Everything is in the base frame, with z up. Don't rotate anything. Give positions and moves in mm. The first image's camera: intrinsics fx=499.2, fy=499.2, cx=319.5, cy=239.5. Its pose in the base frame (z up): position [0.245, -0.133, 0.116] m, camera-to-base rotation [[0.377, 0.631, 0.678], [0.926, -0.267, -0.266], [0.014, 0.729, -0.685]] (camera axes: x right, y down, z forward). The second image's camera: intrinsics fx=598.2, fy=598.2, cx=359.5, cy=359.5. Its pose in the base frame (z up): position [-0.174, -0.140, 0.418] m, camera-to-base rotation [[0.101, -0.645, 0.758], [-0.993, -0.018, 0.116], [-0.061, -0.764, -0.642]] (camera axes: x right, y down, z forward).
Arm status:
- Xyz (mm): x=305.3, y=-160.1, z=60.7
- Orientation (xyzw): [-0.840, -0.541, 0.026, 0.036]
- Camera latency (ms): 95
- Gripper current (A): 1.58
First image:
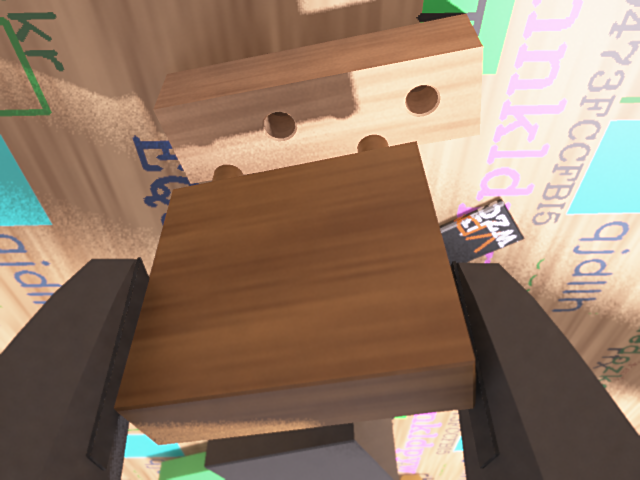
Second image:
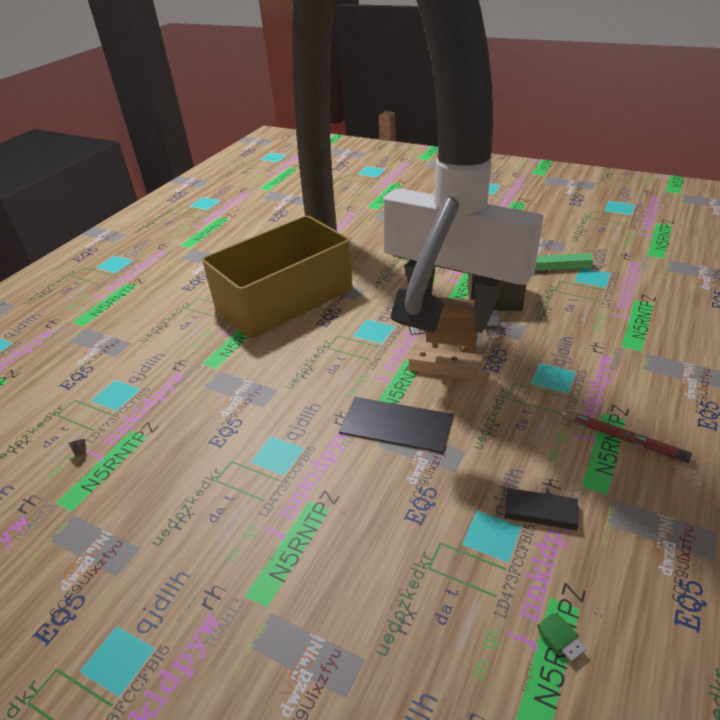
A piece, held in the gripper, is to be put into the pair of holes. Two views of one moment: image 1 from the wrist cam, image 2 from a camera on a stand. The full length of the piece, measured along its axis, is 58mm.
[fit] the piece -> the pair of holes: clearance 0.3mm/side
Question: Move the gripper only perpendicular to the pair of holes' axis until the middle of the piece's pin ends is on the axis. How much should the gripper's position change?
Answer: x=-0.6, y=12.7, z=0.0
